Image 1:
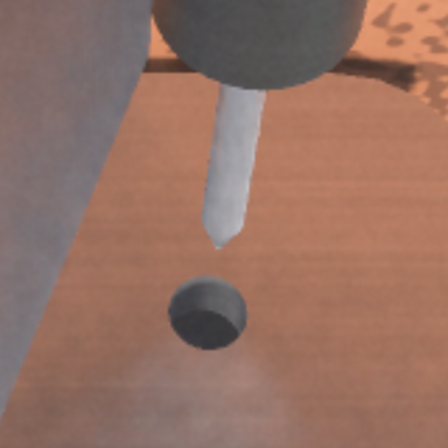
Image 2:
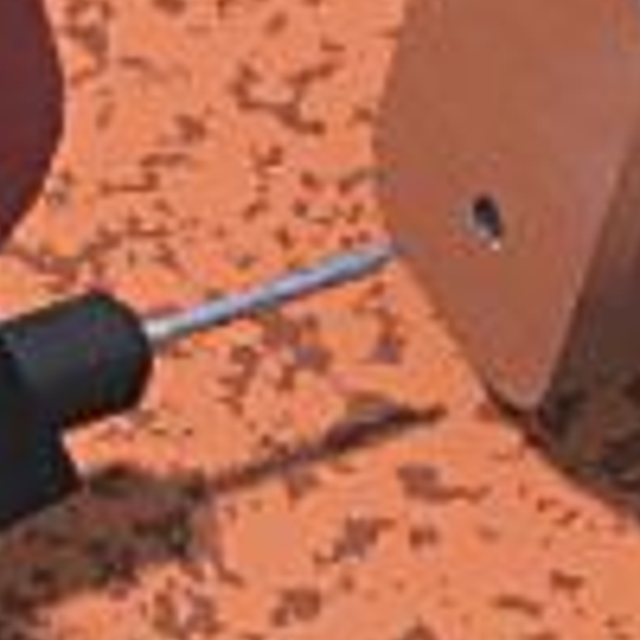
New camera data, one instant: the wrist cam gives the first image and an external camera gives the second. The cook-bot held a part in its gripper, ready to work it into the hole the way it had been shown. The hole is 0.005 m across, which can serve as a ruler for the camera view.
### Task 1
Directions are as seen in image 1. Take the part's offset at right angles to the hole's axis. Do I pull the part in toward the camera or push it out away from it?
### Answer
Pull it in toward the camera, 0.8 mm.
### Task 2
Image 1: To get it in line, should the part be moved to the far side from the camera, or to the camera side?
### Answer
To the camera side, 0.8 mm.
